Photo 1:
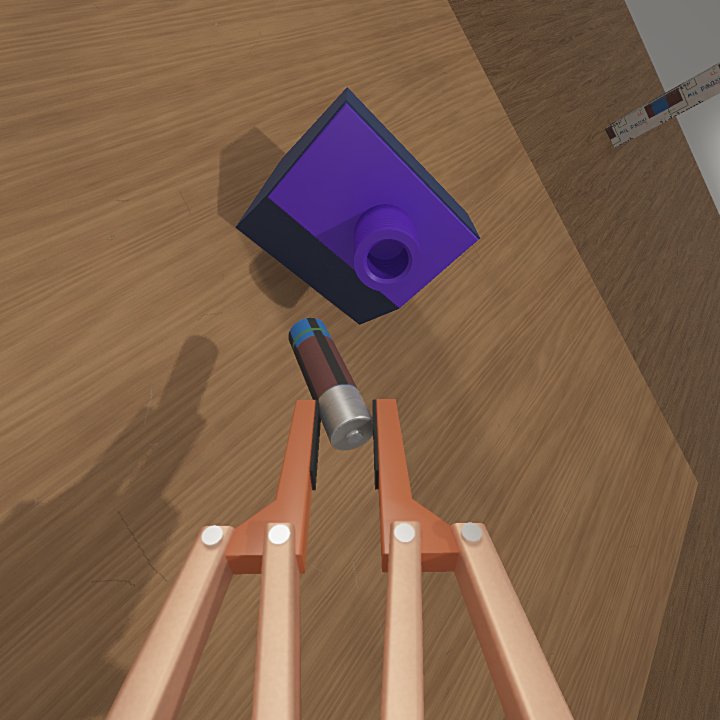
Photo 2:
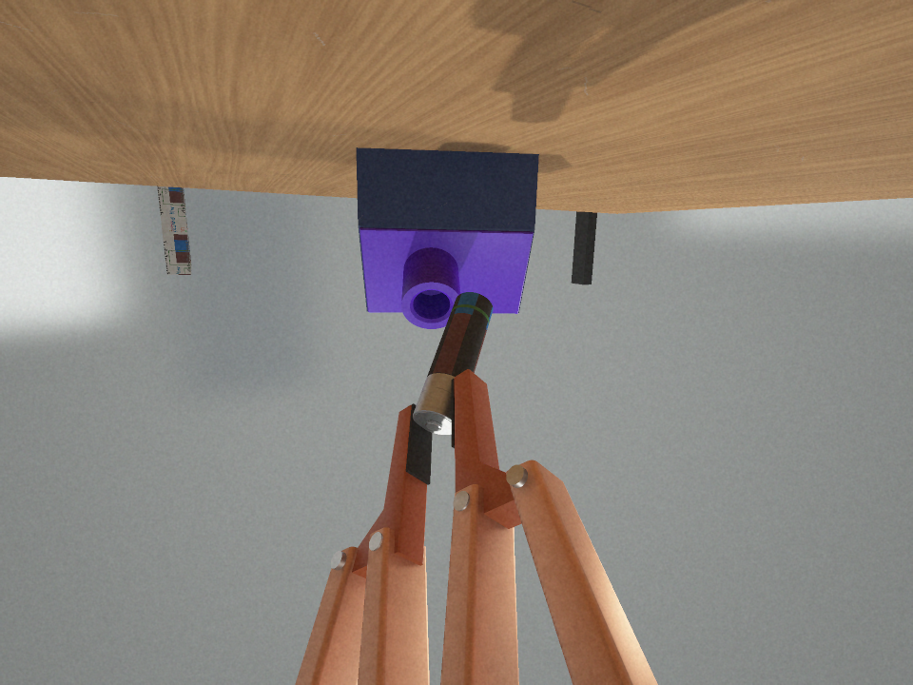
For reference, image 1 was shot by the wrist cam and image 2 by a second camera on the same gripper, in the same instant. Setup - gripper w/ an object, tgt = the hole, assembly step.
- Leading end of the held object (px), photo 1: [307, 333]
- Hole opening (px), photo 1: [387, 262]
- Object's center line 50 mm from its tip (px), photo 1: [353, 434]
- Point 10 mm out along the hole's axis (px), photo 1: [389, 273]
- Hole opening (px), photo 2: [431, 306]
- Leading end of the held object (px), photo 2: [474, 305]
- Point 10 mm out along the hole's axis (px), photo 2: [431, 320]
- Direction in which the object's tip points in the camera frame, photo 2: [0.27, -0.77, 0.58]
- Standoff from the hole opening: 35 mm
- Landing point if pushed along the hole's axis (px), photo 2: [467, 252]
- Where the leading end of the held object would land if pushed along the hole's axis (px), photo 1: [313, 286]
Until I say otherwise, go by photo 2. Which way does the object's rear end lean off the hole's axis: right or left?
Left
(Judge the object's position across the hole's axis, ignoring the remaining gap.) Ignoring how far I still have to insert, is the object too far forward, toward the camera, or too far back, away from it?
It's too far forward.
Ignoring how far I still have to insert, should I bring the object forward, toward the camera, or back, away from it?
I should bring it back.
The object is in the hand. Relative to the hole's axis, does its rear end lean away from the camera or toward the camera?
Away
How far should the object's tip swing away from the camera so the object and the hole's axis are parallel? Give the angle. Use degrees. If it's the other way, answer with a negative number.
9
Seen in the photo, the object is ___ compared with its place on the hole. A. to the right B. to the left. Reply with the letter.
A
